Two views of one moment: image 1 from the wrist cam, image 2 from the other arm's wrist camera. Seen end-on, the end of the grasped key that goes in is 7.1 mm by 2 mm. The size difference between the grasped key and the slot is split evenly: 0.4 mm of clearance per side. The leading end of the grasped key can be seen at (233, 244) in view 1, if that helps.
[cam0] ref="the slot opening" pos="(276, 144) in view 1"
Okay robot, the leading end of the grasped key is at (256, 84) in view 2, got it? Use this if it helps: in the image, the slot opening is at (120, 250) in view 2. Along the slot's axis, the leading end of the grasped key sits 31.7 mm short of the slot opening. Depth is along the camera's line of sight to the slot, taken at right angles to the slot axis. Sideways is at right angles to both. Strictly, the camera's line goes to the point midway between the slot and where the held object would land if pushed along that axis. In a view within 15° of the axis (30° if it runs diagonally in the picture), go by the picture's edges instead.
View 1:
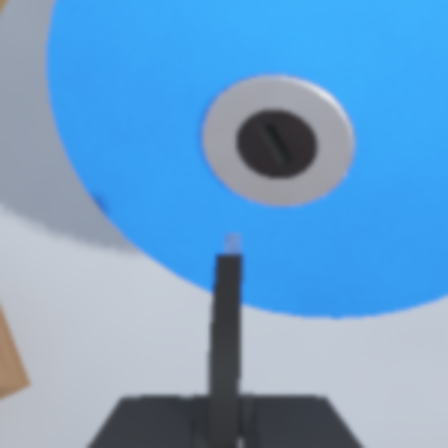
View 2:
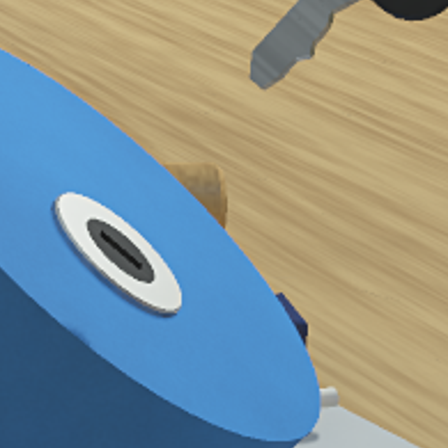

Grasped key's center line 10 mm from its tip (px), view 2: (306, 30)
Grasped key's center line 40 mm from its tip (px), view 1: (223, 431)

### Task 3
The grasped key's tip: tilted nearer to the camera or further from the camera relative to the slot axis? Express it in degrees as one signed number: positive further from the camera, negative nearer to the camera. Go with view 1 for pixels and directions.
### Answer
7
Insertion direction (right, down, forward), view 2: [-0.60, 0.69, 0.40]

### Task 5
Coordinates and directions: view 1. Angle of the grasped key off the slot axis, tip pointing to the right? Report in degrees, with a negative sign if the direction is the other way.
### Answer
-8

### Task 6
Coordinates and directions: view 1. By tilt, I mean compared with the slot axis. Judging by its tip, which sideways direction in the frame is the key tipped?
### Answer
Left
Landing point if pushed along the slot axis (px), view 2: (108, 239)
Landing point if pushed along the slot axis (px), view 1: (270, 132)

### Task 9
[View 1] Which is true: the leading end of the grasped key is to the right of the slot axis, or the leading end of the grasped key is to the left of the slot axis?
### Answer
Left

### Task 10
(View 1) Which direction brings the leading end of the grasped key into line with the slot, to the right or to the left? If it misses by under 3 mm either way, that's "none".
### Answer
none
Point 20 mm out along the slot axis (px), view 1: (255, 212)
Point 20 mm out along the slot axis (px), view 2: (213, 154)

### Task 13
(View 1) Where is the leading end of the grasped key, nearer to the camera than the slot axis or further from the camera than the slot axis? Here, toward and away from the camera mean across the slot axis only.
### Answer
Nearer

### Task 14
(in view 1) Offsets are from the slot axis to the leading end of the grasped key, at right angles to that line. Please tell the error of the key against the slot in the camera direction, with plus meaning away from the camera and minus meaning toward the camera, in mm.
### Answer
-1.9 mm

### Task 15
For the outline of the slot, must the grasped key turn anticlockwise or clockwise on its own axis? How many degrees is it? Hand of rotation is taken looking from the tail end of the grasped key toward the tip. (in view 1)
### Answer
Anticlockwise, 29 deg
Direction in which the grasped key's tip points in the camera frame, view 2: [-0.64, 0.74, 0.22]
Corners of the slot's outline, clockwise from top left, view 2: (101, 230), (142, 264), (140, 271), (99, 236)

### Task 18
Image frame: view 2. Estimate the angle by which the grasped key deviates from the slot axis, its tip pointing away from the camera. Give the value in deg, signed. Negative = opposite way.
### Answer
-10

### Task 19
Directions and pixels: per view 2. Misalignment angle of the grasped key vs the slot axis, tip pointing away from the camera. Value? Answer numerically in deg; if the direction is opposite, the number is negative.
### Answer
-10
